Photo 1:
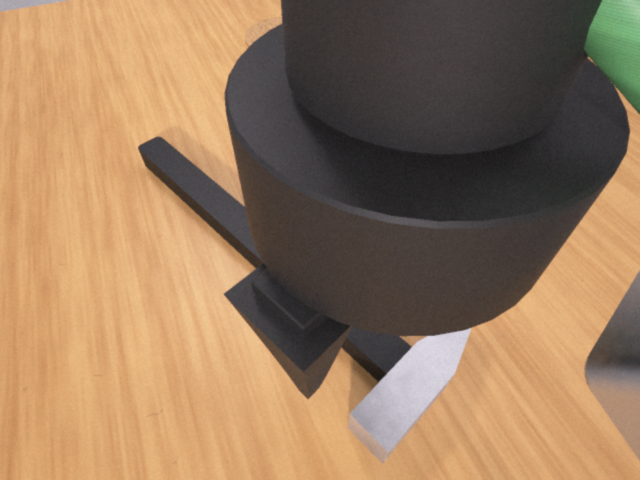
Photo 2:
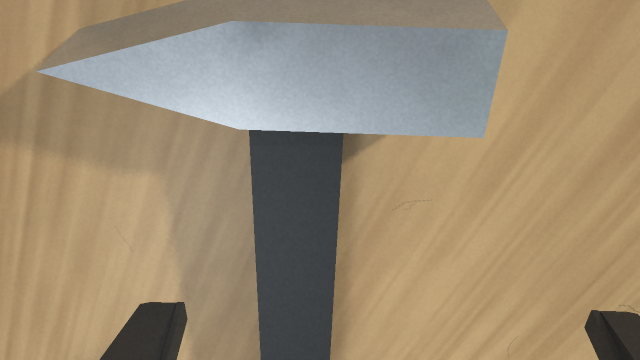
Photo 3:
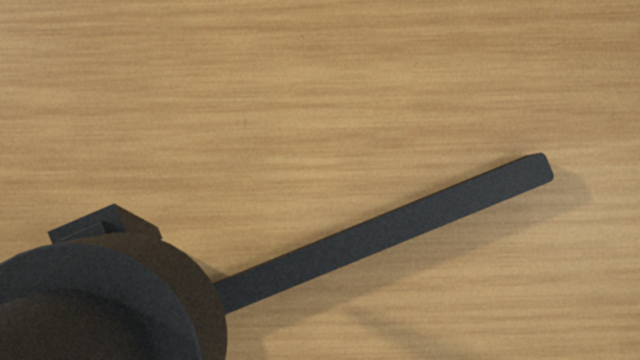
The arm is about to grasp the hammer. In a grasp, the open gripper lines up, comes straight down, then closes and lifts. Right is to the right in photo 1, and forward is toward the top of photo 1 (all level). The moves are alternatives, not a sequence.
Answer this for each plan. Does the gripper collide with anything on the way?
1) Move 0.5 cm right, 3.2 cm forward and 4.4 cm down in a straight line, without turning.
No.
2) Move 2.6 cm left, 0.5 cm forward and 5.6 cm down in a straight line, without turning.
Yes.
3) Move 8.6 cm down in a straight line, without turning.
Yes.
